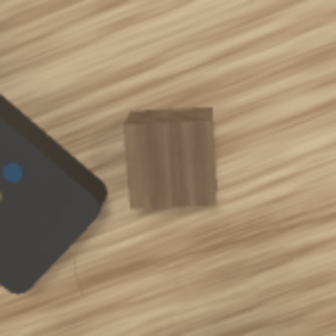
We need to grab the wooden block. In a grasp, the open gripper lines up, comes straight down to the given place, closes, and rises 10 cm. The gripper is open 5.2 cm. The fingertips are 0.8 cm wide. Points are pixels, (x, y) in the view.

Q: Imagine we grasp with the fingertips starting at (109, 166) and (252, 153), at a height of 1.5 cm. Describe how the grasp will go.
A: It's held firmly, and lifts cleanly.
